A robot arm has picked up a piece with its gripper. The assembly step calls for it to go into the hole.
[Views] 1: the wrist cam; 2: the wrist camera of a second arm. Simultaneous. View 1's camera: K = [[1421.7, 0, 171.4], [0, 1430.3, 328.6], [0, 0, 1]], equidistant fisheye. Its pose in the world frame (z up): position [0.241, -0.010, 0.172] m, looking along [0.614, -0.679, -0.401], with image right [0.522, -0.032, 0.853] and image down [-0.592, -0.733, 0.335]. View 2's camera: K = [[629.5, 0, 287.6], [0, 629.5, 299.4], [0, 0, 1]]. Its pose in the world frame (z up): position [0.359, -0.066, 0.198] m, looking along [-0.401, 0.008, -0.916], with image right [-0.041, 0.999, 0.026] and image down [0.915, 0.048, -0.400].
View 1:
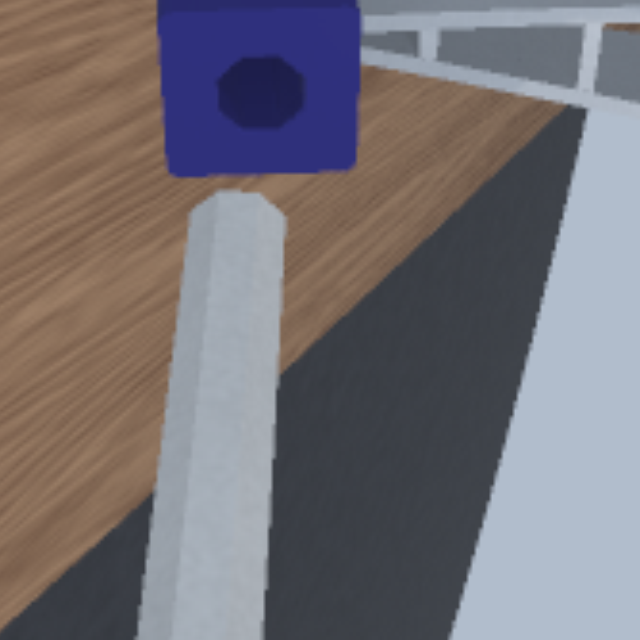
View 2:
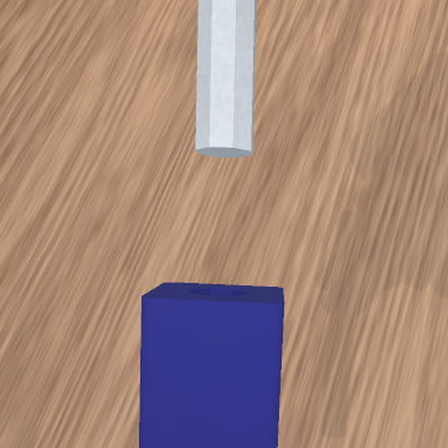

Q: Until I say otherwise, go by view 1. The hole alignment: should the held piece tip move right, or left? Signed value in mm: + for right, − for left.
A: +2.5
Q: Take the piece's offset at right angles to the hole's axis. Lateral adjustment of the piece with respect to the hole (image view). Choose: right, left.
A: Right
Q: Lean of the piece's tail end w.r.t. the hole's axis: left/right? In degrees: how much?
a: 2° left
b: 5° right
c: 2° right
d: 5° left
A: d
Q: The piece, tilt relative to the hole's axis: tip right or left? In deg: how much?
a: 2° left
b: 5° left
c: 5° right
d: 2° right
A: c
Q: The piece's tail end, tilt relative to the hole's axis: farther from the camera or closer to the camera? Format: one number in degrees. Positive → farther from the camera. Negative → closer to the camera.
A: +1
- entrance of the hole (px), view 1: x=260, y=94
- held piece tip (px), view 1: x=237, y=228
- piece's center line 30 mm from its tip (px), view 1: x=207, y=566
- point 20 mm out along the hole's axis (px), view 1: x=274, y=251
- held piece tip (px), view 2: x=224, y=152
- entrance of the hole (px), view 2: x=218, y=291
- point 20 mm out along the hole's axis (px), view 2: x=224, y=126
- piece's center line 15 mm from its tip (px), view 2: x=227, y=29
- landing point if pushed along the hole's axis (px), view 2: x=220, y=289
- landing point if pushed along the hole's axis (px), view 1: x=229, y=96
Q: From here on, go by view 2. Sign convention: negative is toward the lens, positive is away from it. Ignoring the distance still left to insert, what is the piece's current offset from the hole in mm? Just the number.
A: 2.5
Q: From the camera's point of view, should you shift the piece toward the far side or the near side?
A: The near side
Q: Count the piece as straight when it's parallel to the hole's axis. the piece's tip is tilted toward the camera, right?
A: yes
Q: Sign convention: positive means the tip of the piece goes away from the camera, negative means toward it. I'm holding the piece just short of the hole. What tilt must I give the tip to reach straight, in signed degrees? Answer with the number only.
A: 5
